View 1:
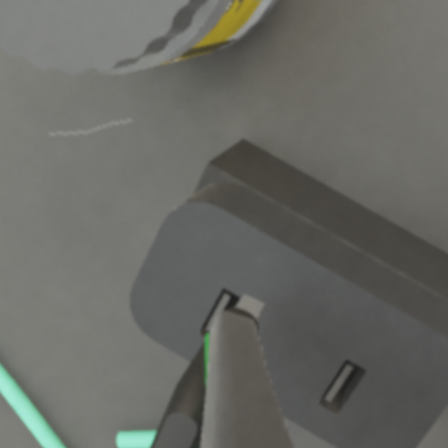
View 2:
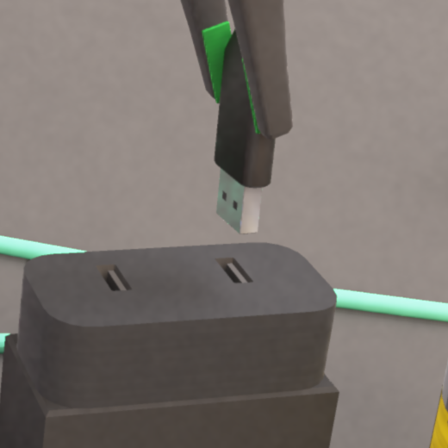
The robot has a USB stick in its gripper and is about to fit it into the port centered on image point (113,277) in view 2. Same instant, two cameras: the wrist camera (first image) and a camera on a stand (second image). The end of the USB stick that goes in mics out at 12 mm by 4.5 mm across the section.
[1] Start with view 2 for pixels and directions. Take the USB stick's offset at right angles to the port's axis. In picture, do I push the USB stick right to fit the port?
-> No
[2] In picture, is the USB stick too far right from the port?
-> Yes
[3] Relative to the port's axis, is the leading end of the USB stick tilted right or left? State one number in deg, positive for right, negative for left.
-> 2
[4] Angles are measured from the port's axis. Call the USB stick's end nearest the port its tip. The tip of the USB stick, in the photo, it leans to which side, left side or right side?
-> right
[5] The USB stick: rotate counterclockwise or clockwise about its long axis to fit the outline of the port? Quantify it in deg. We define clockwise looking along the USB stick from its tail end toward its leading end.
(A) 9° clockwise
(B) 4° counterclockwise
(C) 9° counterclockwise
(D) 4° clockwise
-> D
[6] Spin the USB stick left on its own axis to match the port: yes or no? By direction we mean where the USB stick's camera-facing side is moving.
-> yes
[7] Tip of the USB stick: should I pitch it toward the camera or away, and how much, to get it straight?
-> Away, 2°
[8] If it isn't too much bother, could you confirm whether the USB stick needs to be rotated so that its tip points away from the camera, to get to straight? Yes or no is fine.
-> Yes
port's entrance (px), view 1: [341, 387]
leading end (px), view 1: [242, 324]
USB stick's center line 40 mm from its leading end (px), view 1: [180, 432]
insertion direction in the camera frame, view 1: [0.27, -0.35, 0.90]
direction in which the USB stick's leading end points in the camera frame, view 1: [0.27, -0.39, 0.88]
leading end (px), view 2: [236, 223]
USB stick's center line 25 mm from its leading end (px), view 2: [247, 117]
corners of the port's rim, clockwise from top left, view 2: [95, 265], [115, 264], [132, 289], [111, 291]
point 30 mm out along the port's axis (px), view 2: [127, 156]
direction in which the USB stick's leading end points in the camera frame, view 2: [-0.05, 0.93, 0.37]
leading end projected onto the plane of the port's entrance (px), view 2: [226, 290]
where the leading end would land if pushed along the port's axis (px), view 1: [261, 295]
